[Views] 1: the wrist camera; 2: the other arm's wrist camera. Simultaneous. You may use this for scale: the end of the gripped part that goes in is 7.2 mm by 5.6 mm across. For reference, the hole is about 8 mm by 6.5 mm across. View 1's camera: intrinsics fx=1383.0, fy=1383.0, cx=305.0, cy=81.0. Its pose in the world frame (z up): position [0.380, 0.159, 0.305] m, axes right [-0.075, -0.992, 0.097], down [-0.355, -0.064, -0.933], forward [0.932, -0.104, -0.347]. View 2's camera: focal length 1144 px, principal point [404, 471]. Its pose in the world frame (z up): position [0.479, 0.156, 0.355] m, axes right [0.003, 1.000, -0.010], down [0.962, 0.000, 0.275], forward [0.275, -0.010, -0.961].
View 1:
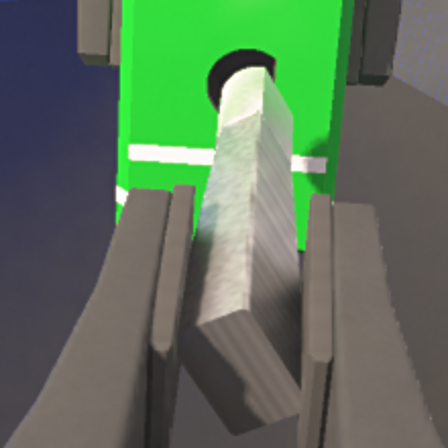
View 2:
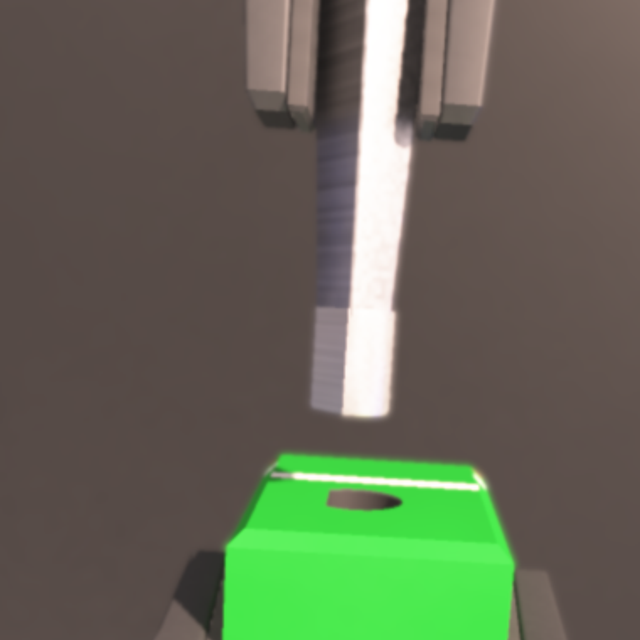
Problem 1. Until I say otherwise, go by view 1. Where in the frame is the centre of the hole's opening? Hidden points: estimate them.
[248, 86]

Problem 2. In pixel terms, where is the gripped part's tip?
[259, 98]

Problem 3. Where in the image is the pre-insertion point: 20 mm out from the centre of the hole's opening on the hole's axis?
[239, 183]

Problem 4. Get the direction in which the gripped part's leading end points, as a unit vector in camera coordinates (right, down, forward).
[0.01, -0.49, 0.87]

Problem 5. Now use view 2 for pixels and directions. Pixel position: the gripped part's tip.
[347, 411]

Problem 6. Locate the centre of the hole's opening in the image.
[356, 499]

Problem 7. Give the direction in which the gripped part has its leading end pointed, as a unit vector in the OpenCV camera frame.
[-0.07, 0.99, 0.13]

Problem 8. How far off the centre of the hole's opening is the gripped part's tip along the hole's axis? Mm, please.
8 mm

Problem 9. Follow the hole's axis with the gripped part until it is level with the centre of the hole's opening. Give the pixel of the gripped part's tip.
[341, 505]

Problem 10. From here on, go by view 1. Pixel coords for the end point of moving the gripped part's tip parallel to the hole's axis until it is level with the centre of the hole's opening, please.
[262, 62]

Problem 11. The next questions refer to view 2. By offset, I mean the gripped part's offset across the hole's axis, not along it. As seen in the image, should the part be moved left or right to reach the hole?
Right

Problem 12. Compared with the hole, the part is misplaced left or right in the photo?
Left

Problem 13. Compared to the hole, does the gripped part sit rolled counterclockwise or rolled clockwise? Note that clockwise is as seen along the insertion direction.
counterclockwise

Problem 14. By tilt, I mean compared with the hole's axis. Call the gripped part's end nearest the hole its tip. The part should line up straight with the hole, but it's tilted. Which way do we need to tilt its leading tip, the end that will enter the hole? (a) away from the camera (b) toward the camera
a

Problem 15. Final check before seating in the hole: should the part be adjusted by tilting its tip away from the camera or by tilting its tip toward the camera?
It should be adjusted by tilting its tip 4.4° away from the camera.

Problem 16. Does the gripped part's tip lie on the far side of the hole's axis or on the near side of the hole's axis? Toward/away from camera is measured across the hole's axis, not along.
near side

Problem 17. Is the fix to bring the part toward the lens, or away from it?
Away from the lens, 3 mm.
